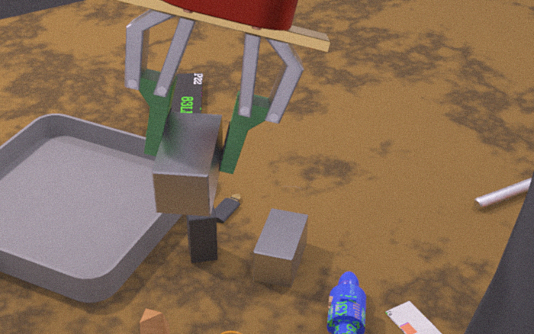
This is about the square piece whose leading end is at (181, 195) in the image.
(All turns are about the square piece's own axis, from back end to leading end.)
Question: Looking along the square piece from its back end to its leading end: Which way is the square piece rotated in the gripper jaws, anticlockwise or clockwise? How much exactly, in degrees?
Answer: Clockwise, 12.7°
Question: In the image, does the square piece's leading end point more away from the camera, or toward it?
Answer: Toward
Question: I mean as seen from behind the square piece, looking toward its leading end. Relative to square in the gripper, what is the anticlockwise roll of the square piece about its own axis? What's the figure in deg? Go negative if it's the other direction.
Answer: -12.7
